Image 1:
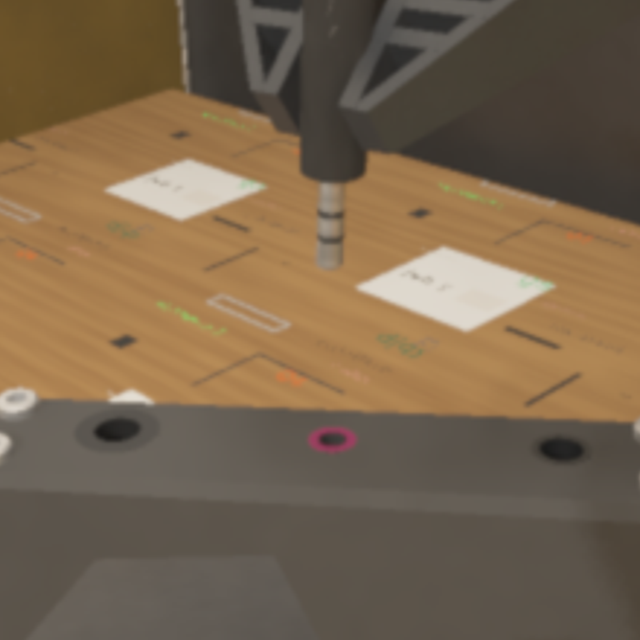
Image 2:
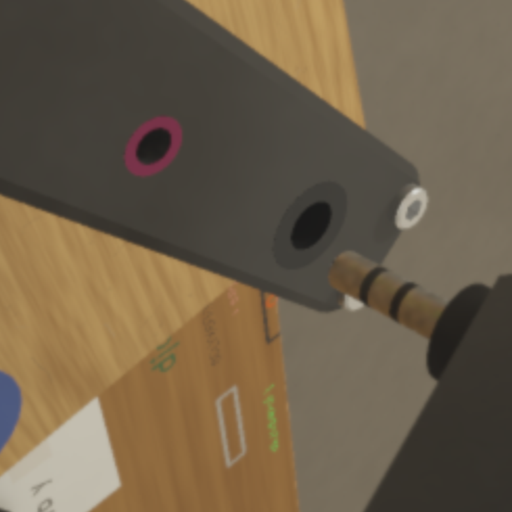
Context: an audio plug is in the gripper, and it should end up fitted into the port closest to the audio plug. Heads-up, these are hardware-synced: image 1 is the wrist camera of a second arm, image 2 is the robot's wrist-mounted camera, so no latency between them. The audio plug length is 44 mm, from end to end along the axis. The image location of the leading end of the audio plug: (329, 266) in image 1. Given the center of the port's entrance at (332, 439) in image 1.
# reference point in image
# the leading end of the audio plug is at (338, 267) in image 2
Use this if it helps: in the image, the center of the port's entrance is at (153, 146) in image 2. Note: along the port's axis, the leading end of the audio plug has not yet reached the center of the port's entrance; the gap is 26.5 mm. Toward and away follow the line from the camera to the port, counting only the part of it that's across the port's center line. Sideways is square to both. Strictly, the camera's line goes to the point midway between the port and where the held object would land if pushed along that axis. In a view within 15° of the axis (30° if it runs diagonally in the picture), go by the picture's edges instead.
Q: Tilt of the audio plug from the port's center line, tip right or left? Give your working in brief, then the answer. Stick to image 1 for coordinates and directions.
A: Tip at (329, 266)
30 mm back along its center line: (337, 46)
If it were straight, that would be at (322, 39)
The difference has a component of 14.5 px right
At about 8.39 px/mm, that's 14.5 / 8.39 = 1.7 mm
Its rear end leans asin(1.7 / 30) = 3° that way, so its tip points left
Answer: Left

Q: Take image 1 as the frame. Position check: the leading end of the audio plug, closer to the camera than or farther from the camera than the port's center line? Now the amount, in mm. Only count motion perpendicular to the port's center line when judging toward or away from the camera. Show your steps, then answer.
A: Image 1: tip at (329, 266), port at (332, 439)
Image 2: tip at (338, 267), port at (153, 146)
Let g be the gap along the axis, d the offset away from image 1's camera, and s the offset to the right in image 1
s ≈ 0.2 mm
In image 1 it looks 22.6 mm out along the axis: 0.86 g + 0.52 d = 22.6
In image 2 it looks -0.2 mm across the axis (down is positive): 0.98 d + 0.21 s = -0.2
Solving: g = 26.4 mm, d = -0.2 mm
Answer: Closer, 0.2 mm

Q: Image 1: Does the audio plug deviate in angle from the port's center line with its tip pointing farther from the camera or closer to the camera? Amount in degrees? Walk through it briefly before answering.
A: If it were straight, the audio plug would be seen about 66° from end-on
It's seen about 61° from end-on
Its rear end leans 66 - 61 = 5° closer to the camera, so its tip points farther from the camera
Answer: Farther, 5°

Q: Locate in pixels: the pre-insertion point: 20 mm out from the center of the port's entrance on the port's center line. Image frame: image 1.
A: (328, 310)

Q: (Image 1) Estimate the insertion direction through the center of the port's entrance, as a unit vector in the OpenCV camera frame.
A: [0.07, 0.88, 0.48]

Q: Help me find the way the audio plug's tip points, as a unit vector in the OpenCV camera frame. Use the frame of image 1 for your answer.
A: [0.01, 0.83, 0.56]

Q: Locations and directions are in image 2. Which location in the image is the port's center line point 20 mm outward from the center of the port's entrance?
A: (289, 236)

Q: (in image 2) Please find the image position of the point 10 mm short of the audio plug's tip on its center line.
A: (423, 312)

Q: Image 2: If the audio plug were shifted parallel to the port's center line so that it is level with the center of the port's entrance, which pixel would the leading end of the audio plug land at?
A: (153, 143)

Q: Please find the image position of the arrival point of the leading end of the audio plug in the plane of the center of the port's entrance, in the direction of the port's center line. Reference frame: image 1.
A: (333, 440)

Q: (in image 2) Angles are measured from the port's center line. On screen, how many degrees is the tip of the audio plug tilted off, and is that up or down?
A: 4°, down
